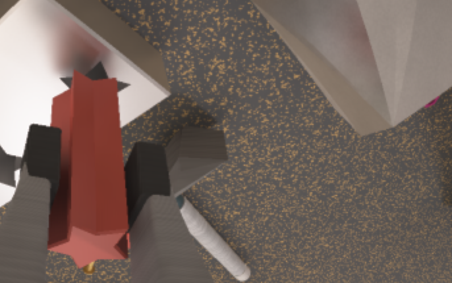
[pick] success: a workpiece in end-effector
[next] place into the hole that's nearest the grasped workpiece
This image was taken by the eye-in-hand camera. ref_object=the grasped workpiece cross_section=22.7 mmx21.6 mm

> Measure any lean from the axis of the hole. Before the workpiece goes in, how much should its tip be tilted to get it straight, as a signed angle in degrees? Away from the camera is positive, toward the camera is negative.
-4°
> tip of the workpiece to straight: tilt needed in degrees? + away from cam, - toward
-4°
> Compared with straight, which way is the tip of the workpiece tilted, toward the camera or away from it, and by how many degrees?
Away from the camera, 4°
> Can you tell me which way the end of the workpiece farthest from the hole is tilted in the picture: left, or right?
Left
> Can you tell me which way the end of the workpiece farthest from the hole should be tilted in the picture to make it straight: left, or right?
Right
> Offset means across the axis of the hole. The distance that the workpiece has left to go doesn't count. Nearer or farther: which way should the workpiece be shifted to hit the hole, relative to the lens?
Farther
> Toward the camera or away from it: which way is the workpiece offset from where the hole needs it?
Toward
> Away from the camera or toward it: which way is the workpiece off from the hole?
toward
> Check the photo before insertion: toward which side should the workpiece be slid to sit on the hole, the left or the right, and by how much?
The right, 2 mm
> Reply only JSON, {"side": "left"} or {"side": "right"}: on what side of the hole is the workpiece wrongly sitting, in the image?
{"side": "left"}
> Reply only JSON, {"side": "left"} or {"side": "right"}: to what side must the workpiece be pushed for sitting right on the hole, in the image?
{"side": "right"}
